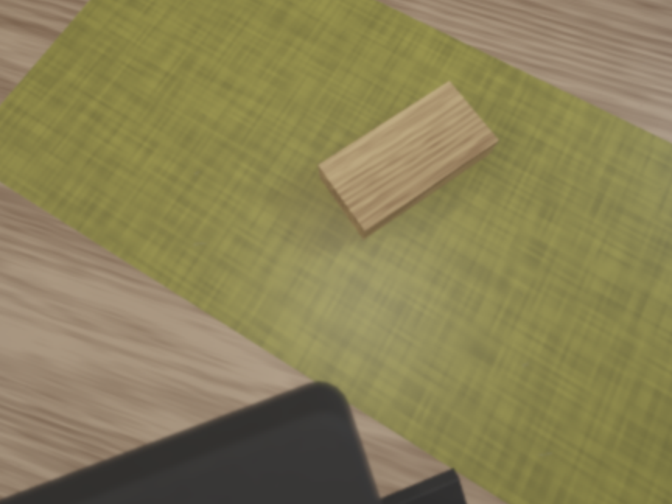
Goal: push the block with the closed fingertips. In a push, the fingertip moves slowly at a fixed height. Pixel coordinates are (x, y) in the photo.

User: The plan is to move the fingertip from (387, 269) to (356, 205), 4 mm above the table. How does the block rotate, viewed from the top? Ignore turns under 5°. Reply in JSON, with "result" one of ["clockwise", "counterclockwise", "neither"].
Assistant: {"result": "clockwise"}
